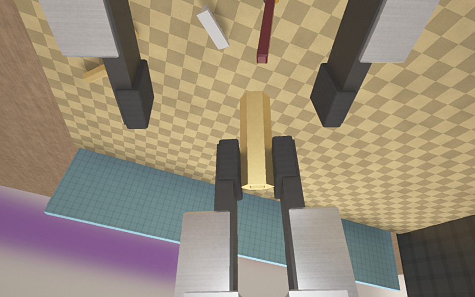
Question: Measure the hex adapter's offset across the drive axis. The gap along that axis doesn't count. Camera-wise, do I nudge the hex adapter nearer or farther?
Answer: farther
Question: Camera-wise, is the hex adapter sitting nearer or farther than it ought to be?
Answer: nearer
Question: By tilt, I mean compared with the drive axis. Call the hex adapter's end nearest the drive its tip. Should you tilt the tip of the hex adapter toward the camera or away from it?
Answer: away
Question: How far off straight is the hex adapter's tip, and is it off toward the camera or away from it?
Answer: 14.1°, toward the camera
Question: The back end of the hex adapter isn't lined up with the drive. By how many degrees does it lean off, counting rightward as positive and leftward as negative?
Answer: +9.0°
